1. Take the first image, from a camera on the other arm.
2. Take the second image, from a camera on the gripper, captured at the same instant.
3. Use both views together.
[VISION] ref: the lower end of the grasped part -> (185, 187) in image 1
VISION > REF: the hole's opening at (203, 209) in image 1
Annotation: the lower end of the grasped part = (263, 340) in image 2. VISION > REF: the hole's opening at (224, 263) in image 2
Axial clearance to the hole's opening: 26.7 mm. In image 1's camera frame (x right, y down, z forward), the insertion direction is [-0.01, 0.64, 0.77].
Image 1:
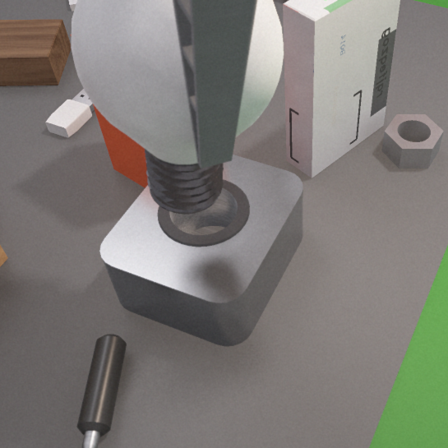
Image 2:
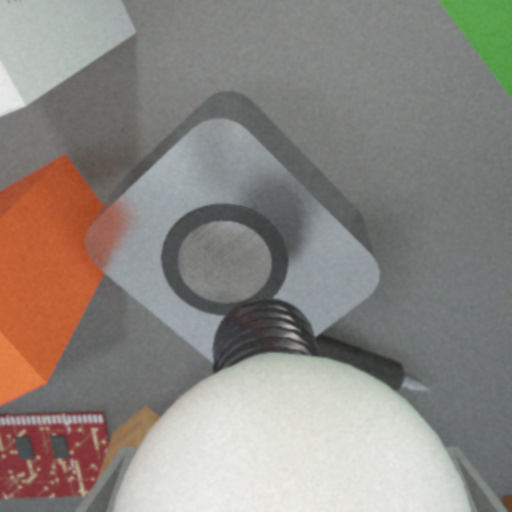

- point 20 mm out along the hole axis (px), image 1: (197, 173)
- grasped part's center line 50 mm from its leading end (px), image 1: (181, 74)
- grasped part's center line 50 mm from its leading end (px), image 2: (285, 494)
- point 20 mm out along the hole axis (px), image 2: (218, 301)
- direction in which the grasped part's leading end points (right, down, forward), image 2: [-0.10, -0.30, 0.95]
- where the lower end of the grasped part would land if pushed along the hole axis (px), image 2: (265, 284)
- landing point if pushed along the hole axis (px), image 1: (195, 235)

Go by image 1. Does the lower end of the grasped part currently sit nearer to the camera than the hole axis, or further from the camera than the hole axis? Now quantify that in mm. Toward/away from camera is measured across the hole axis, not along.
nearer, 12.9 mm

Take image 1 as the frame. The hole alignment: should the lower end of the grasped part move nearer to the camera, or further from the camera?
further

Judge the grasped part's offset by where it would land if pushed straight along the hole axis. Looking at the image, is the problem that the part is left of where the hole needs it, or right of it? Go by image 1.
It's left of it.

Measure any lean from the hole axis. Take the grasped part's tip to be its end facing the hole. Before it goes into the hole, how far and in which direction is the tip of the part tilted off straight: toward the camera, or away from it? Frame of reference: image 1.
5° away from the camera

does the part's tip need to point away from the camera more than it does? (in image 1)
no

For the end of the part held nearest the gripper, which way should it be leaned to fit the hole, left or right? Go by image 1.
left

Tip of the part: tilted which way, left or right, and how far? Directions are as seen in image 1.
6° to the left

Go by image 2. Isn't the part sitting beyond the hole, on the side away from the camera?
Yes

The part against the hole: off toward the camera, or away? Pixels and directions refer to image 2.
away

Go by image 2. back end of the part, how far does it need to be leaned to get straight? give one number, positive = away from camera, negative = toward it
+6°

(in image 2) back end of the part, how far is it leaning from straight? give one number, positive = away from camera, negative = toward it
-6°

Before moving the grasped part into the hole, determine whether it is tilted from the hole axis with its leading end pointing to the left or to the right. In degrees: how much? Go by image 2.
left, 5°

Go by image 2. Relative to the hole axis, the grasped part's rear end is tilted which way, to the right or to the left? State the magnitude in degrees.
right, 5°
